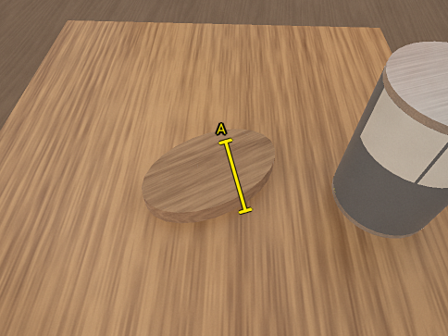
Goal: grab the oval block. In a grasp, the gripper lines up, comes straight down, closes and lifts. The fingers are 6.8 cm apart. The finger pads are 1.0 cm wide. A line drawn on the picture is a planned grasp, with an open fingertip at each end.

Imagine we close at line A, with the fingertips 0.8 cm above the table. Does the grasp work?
No.
